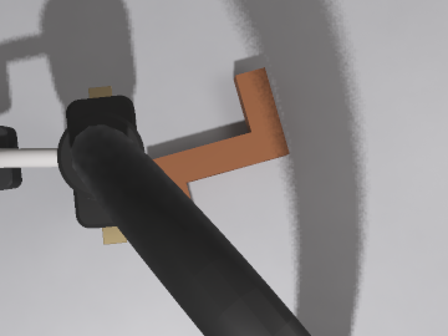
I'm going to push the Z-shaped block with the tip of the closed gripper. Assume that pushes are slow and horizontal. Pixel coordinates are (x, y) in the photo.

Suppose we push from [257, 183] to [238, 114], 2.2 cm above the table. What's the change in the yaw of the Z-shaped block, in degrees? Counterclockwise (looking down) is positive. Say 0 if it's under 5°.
33
